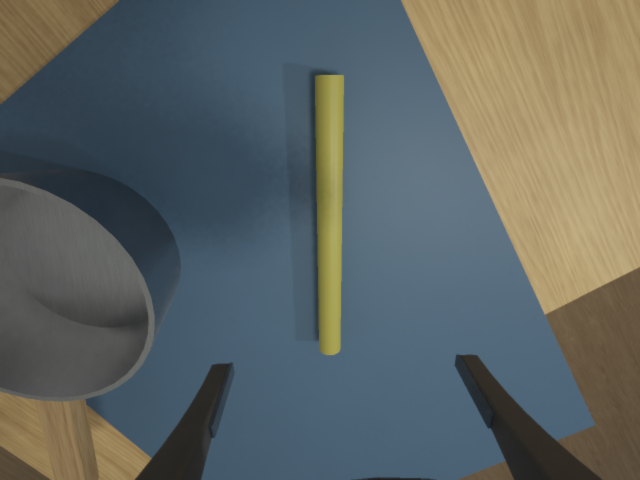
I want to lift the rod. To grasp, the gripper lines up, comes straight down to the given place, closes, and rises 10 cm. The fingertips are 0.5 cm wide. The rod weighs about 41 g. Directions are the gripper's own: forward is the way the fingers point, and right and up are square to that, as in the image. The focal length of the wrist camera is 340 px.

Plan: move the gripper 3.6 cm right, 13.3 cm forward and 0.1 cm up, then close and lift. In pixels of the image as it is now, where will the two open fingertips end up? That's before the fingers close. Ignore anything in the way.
(327, 229) and (435, 225)

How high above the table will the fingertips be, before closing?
0.3 cm

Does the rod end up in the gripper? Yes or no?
No

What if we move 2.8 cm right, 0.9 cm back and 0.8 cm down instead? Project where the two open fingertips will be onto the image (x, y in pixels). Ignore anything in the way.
(314, 402) and (545, 394)

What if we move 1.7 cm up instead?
(227, 327) and (460, 319)
